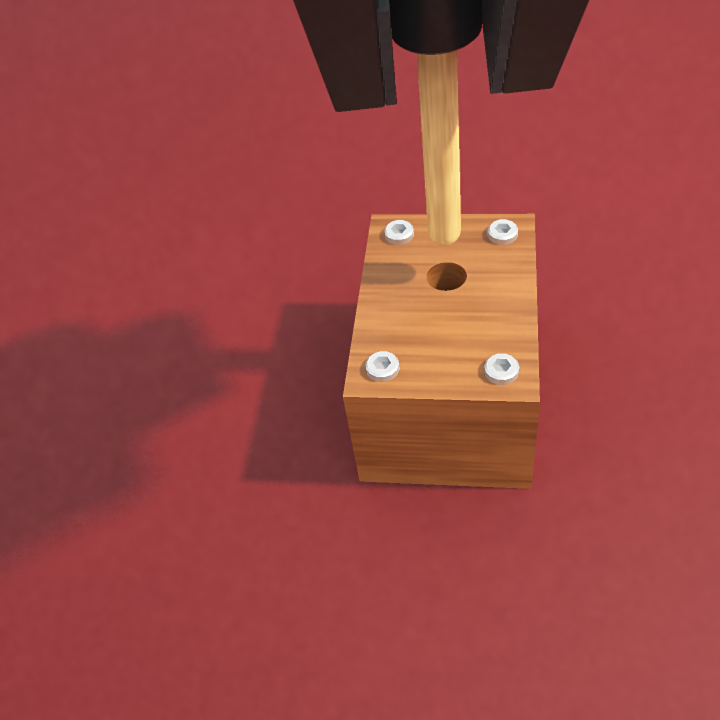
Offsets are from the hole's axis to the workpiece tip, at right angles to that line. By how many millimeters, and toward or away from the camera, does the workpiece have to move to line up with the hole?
1 mm toward the camera.

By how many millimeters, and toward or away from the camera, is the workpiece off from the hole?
1 mm away from the camera.
